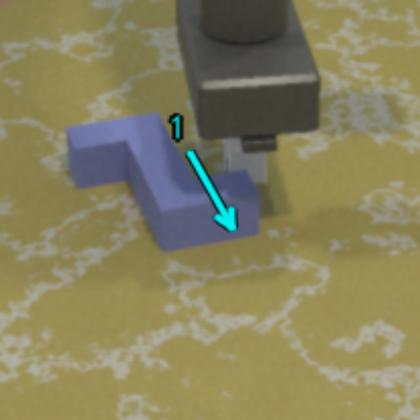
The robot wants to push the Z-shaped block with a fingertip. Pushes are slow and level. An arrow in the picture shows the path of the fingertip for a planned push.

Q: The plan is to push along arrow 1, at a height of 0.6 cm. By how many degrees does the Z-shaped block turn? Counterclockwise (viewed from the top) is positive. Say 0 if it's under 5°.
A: -16
